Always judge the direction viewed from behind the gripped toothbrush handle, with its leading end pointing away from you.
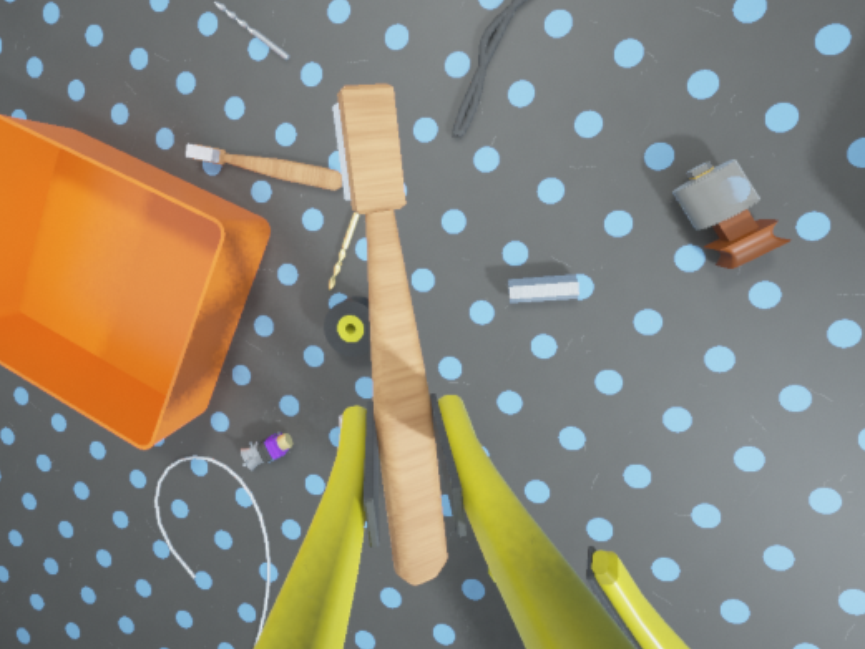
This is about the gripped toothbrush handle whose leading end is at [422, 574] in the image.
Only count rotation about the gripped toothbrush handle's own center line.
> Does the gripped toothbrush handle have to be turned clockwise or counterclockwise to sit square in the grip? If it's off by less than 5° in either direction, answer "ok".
clockwise
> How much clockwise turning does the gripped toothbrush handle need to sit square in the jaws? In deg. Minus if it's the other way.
18
